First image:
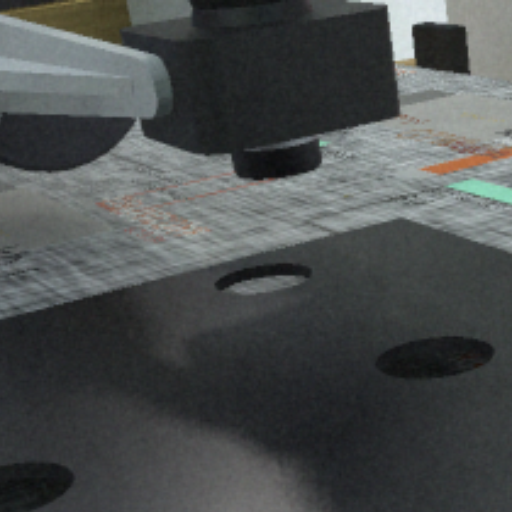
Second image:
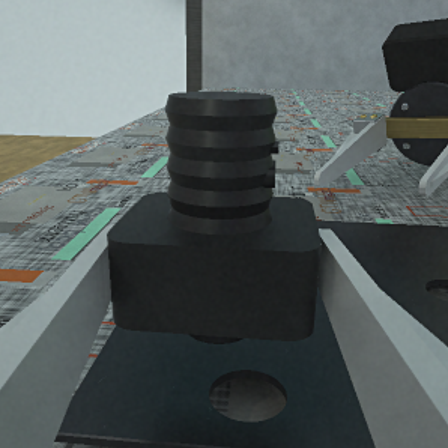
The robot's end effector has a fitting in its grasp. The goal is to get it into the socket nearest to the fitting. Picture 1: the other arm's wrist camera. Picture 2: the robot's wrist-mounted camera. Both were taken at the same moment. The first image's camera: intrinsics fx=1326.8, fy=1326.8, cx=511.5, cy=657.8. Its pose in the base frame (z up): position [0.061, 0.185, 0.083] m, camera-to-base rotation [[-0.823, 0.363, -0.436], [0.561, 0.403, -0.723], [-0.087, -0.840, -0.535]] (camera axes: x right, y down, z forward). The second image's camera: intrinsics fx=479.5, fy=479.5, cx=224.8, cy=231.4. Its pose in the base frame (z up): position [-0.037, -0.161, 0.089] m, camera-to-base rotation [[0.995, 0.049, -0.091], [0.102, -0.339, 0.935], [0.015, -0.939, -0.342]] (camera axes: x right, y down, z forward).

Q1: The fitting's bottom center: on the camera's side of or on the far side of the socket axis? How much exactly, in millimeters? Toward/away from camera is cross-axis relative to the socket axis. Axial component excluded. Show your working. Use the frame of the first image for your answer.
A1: The first image: bottom at [279, 169], socket at [263, 278]
The second image: bottom at [218, 324], socket at [247, 393]
Let g be the gap along the axis, d the offset away from the first image's camera, and s the offset to the right in the first image
s ≈ 6.7 mm
In the first image it looks 19.4 mm out along the axis: 0.96 g + 0.26 d = 19.4
In the second image it looks 15.0 mm out along the axis: 0.78 g - 0.57 d + 0.26 s = 15.0
Solving: g = 19.3 mm, d = 3.2 mm
Answer: far side, 3.2 mm

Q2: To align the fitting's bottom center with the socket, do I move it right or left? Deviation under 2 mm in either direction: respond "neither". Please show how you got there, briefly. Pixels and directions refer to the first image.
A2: Bottom at [279, 169], socket at [263, 278]
Gap along the axis ≈ 19.3 mm
Pushed straight in, it lands at [296, 269]
Its miss has a component of 33.7 px right
Scale that way ≈ 5.05 px/mm
Offset = 33.7 / 5.05 = 6.7 mm
Answer: left
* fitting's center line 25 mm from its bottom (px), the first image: [254, 27]
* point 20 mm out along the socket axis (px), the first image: [244, 173]
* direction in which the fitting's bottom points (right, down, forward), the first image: [0.09, 0.84, 0.54]
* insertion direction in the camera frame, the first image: [0.09, 0.84, 0.54]
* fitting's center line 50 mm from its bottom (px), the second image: [221, 105]
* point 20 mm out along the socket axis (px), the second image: [250, 323]
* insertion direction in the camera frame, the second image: [-0.01, 0.94, 0.34]
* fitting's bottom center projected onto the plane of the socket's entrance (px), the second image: [218, 392]

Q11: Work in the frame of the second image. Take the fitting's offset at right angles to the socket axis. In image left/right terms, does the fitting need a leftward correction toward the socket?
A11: No

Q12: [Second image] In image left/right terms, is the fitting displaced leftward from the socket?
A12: Yes
